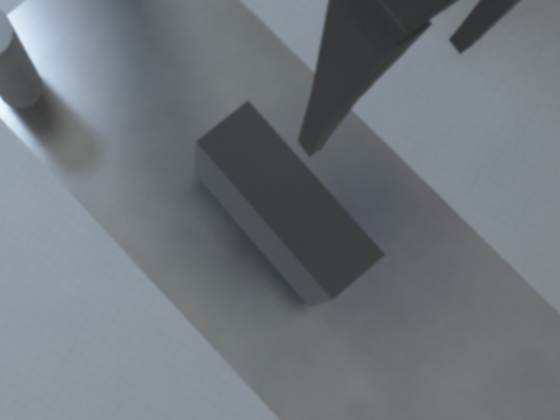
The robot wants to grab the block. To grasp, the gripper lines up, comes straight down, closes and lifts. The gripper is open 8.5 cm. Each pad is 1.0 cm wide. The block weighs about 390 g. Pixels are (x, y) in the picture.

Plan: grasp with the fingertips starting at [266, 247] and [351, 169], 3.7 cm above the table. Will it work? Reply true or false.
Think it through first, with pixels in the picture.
Way in: clear.
The fingers overlap it by 3.1 cm from their tips.
Width at the pads: 4.6 cm
Once gripped, the pads press on it head-on.
Weight: about 390 g
Center of mass: [280, 210], 1.3 cm horizontally from the middle of where it's gripped
The pads can hold that.
Answer: true
